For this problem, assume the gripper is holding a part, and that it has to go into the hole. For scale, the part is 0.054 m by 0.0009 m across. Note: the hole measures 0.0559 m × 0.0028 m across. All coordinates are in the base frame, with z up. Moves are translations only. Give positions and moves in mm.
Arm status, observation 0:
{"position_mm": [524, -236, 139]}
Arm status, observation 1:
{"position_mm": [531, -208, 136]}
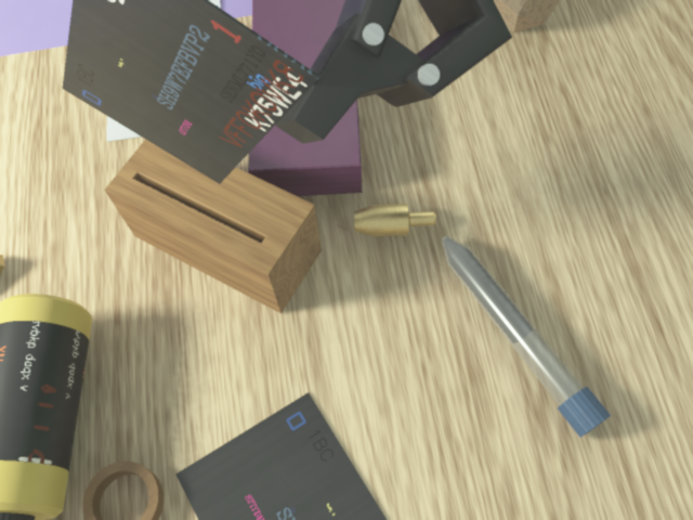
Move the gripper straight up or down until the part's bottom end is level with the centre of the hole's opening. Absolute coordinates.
[531, -208, 95]
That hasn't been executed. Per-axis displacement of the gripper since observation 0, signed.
[7, 28, -3]
